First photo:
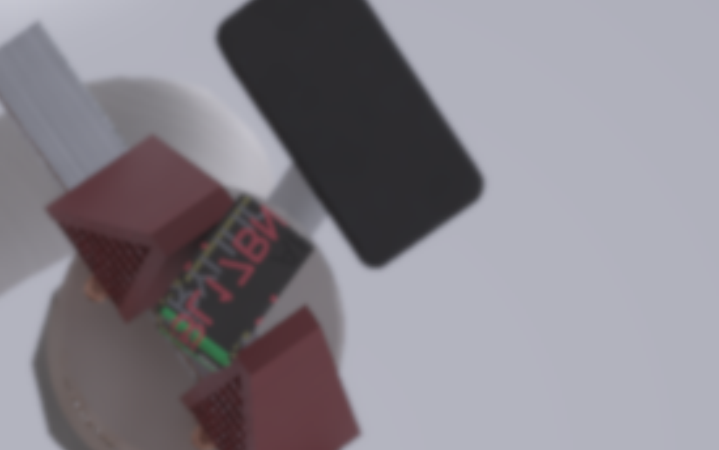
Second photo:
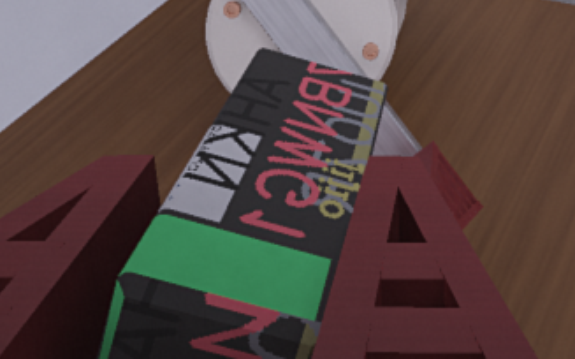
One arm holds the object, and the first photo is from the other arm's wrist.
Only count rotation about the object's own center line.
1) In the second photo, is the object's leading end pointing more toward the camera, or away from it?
away
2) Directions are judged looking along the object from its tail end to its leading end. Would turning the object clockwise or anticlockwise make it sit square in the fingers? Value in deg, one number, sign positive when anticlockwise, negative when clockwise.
18
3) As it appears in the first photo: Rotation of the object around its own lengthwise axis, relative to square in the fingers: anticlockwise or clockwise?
anticlockwise
